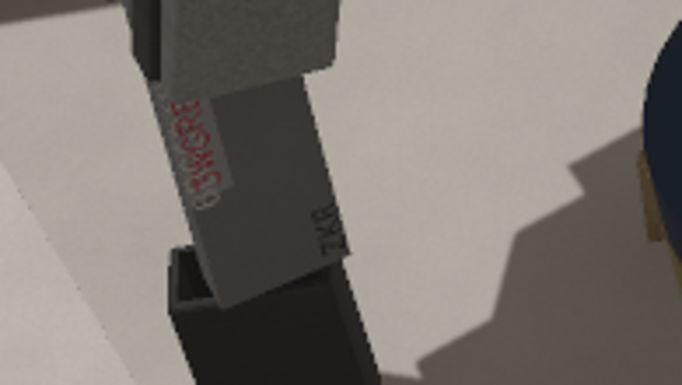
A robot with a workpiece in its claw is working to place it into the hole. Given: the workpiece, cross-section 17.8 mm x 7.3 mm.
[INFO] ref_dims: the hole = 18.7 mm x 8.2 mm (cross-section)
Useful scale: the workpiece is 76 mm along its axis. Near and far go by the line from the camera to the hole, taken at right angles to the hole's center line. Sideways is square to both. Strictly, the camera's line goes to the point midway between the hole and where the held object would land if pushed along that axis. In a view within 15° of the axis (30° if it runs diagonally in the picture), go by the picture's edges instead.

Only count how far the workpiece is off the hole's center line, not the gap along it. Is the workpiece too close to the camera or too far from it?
Too close
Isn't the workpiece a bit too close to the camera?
Yes
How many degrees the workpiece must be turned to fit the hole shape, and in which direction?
22° clockwise
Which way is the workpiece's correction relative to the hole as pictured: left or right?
Left
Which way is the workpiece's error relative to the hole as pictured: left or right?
Right
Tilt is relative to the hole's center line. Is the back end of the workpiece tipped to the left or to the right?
right
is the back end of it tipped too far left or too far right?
right
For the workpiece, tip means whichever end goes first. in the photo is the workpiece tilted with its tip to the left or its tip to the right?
left
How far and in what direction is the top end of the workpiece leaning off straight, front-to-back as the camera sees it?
7° away from the camera
